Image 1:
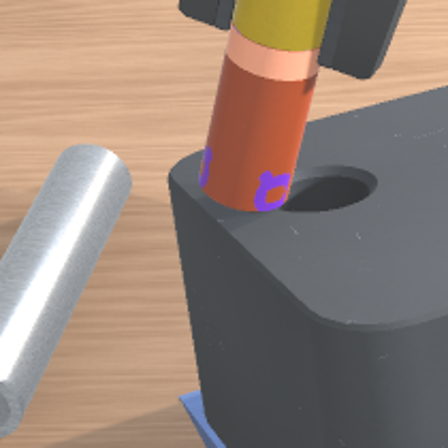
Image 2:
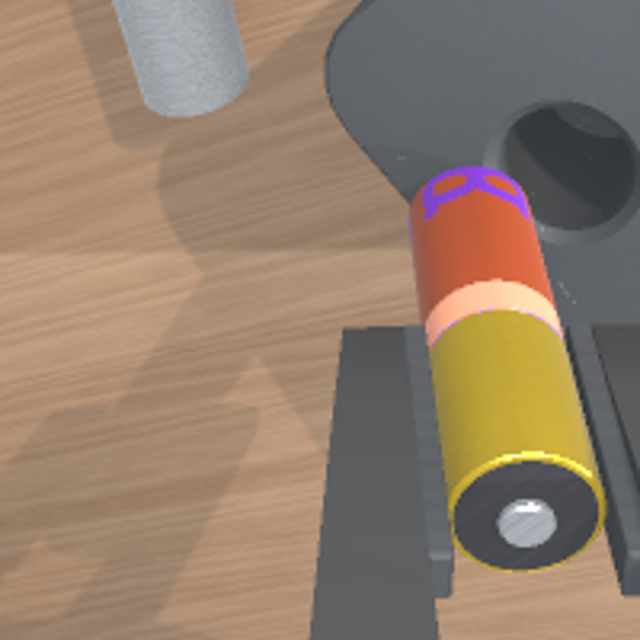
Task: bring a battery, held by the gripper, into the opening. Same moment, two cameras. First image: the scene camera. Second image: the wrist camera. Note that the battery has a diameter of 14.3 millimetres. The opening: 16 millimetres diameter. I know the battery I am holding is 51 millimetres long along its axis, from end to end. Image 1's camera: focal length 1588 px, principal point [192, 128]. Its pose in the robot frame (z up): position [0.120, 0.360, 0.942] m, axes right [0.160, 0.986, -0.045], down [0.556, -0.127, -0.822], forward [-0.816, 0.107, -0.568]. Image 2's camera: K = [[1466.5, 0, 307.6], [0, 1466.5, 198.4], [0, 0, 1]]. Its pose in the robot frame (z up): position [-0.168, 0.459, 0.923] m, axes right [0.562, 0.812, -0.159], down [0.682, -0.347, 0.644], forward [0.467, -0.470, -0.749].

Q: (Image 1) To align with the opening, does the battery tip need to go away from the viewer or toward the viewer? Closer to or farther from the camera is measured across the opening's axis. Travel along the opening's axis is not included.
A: away

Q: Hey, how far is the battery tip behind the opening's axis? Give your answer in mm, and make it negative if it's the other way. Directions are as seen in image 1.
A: -2

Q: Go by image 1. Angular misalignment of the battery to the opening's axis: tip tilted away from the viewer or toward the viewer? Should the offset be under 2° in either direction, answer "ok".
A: away

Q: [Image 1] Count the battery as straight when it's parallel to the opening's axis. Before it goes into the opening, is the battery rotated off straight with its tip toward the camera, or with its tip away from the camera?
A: It's rotated with its tip away from the camera.

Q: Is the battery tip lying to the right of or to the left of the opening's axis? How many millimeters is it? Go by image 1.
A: left, 12 mm

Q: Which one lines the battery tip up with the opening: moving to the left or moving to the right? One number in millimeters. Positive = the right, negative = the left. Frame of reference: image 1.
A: 12

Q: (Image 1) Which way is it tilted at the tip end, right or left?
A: left

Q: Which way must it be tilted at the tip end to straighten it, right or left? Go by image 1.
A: right
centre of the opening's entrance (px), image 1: [318, 188]
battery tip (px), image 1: [242, 187]
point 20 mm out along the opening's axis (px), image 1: [304, 68]
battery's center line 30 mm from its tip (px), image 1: [281, 18]
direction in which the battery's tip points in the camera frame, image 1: [-0.17, 0.85, 0.50]
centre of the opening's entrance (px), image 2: [562, 174]
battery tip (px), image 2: [468, 217]
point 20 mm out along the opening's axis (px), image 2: [523, 261]
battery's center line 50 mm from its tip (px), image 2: [525, 517]
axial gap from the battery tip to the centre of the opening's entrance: 2 mm
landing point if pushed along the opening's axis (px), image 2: [473, 207]
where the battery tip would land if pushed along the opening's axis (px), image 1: [244, 202]

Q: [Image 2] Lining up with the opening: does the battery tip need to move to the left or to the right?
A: right

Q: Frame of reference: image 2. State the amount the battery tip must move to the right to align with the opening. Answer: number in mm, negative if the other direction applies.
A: 7

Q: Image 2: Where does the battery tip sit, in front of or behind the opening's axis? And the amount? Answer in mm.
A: behind, 9 mm

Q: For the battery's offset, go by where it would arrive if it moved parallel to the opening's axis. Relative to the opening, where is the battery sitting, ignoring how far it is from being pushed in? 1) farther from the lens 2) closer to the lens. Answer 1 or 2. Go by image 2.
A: 1
